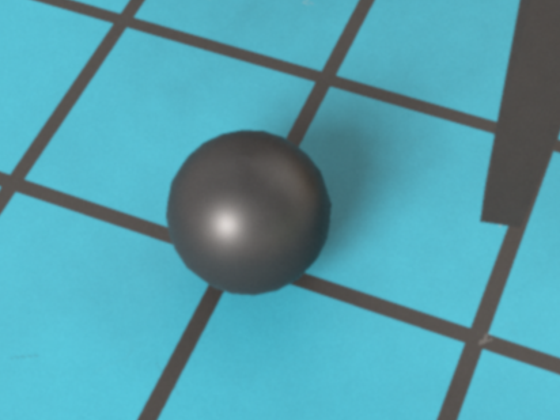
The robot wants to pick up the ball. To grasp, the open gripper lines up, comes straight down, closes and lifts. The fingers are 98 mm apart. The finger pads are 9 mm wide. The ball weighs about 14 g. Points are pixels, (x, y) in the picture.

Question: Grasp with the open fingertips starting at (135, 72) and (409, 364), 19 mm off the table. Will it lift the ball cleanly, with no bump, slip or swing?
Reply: Yes
